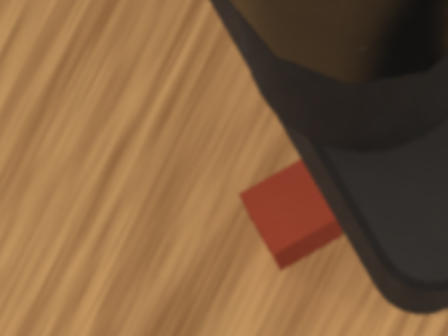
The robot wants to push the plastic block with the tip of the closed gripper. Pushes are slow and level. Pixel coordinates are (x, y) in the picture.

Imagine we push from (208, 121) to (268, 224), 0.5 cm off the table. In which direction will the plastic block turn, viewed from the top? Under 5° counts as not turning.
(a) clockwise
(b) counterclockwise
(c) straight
b
